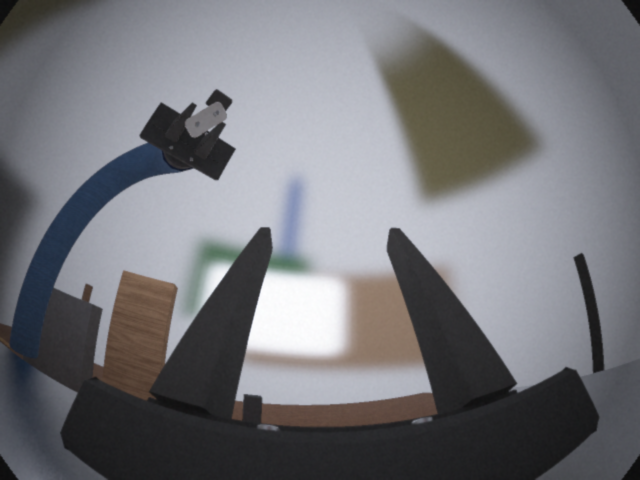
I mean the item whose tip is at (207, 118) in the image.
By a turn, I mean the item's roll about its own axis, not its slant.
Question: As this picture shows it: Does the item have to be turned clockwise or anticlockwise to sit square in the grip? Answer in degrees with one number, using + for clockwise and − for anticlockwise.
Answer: -27
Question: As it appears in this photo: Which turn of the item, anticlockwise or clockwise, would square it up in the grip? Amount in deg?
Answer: 27° anticlockwise
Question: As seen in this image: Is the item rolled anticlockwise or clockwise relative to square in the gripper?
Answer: Clockwise
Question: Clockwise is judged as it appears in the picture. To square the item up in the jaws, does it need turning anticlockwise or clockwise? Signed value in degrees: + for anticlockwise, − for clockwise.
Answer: +27
